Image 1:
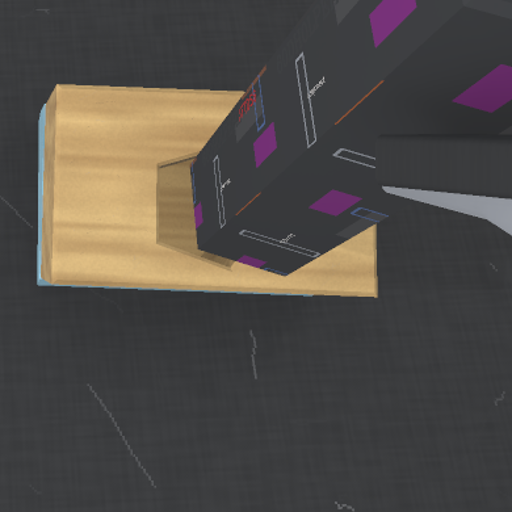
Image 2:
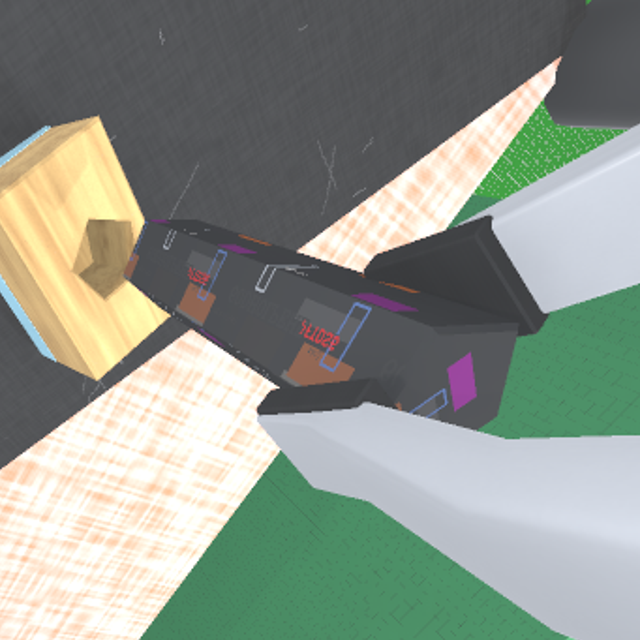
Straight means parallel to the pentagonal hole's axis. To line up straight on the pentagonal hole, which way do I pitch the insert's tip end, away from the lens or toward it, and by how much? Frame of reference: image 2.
Toward the lens, 10°
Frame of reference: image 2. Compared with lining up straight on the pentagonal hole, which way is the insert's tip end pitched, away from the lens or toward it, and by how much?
Away from the lens, 10°
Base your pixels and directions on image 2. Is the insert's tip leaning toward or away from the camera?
It's leaning away from the camera.
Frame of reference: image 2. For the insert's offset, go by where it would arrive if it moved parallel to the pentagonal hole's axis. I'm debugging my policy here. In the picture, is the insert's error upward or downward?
Upward
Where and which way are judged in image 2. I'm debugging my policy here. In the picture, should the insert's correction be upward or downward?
Downward
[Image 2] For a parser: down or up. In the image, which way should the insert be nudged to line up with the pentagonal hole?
down
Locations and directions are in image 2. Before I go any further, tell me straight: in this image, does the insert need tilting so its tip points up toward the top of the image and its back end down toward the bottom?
No
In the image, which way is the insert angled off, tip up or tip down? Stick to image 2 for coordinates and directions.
Tip up
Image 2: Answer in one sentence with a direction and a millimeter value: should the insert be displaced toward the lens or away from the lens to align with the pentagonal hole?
It should be displaced 1.3 mm toward the lens.
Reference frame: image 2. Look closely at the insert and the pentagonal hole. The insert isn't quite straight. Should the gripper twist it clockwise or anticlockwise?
clockwise
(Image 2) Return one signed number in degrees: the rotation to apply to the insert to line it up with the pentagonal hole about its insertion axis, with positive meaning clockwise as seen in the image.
2
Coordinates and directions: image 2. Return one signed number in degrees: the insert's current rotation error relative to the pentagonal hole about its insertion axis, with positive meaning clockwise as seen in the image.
-2
